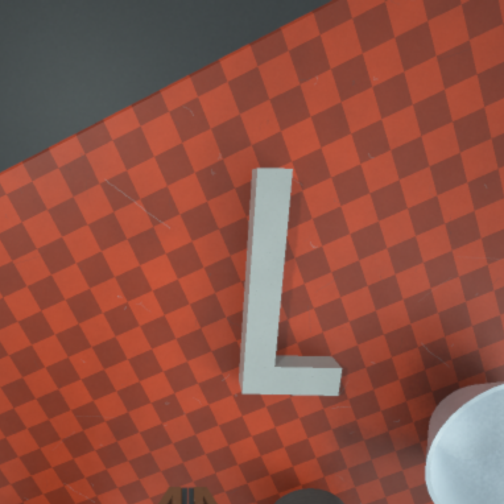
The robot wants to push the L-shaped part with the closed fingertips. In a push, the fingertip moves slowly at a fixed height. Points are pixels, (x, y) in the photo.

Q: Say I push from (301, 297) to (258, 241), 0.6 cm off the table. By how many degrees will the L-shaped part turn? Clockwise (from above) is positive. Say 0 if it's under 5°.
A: -14
